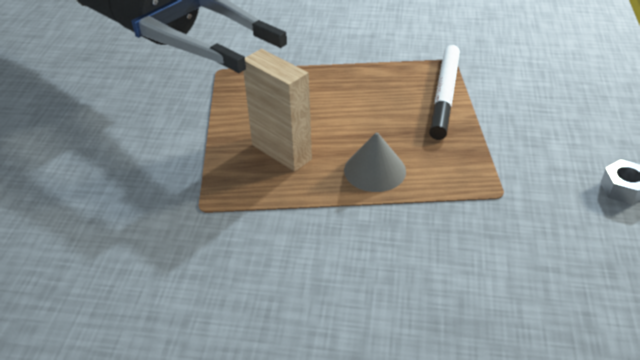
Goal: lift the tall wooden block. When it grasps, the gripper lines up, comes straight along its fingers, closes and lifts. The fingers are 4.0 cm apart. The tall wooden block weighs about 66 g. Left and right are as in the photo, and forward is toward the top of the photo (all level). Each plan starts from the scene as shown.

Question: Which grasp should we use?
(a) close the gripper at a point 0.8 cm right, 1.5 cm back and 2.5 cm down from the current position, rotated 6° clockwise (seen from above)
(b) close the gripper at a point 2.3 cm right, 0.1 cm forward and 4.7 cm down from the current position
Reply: (a)

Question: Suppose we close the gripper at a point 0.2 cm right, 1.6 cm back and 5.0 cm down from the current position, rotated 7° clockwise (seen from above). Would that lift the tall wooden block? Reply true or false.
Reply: true

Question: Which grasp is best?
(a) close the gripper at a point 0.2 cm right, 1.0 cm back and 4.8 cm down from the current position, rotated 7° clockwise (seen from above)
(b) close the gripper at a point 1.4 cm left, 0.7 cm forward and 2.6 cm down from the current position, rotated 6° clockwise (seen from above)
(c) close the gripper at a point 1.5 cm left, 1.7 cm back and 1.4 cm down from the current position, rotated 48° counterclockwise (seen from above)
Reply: (a)

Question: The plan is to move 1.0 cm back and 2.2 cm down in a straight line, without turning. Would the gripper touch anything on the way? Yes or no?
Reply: No

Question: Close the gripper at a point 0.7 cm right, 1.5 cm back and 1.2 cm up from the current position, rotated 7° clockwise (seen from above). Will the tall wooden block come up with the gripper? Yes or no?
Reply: No

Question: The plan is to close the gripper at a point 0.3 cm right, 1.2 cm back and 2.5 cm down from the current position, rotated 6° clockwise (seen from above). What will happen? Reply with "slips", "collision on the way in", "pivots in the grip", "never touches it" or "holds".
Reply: holds

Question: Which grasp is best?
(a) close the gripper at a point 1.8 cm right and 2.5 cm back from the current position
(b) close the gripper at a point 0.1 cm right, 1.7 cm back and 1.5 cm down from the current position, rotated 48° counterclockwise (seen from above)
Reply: (a)
